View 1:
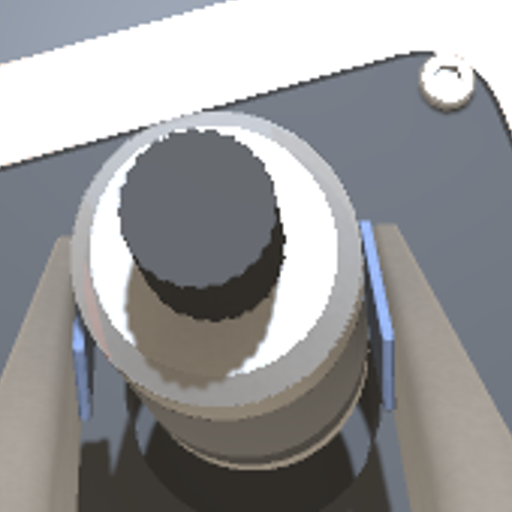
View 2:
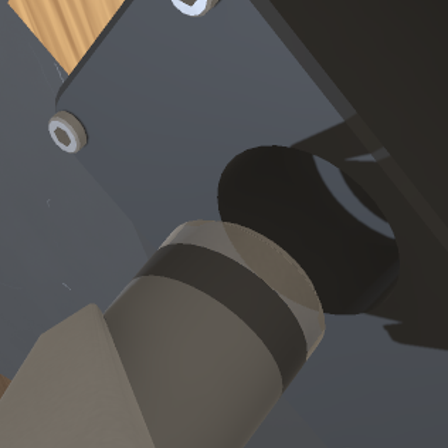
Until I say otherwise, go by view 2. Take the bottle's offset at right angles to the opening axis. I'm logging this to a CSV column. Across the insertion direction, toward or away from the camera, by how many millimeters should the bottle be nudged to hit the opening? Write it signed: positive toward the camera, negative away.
2.1
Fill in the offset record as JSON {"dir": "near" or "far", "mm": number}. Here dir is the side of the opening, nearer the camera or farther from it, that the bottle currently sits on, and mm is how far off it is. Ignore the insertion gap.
{"dir": "far", "mm": 2.1}
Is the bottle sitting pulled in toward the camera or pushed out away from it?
Pushed out away from the camera, 2.1 mm.
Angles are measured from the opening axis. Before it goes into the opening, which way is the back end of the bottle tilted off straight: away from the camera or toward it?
The back end is tilted 2° away from the camera.
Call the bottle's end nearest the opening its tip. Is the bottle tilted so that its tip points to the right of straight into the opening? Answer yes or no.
no
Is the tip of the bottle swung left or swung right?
It's swung left.
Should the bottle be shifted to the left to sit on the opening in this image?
No
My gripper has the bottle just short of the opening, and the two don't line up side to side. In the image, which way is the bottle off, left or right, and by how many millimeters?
Left, 1.2 mm
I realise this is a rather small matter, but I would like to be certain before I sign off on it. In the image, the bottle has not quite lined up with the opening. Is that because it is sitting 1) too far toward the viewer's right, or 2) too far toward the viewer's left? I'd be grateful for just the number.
2
